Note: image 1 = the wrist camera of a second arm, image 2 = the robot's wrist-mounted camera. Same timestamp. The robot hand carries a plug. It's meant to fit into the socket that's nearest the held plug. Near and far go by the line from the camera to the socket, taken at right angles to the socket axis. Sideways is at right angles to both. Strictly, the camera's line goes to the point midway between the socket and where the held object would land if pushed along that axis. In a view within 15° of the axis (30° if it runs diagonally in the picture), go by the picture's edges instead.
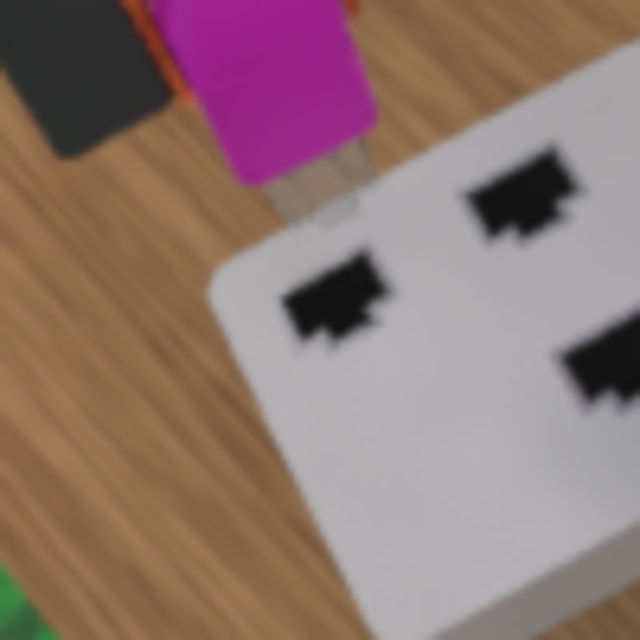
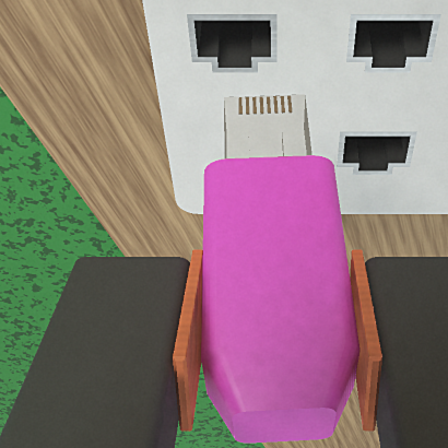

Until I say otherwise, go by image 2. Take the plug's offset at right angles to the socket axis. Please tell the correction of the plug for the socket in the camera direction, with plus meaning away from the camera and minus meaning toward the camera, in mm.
+1.6 mm
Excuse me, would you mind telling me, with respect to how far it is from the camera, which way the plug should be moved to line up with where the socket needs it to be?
Farther from the camera
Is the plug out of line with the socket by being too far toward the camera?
Yes
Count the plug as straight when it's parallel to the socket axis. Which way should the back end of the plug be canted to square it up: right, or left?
It should be canted left.
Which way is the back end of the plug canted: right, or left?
It's canted right.
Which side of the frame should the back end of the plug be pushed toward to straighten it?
Left
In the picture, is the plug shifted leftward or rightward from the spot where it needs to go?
It's shifted rightward.
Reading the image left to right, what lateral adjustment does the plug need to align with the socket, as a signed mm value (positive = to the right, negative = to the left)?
-5.4 mm
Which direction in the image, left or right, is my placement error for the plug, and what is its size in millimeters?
Right, 5.4 mm
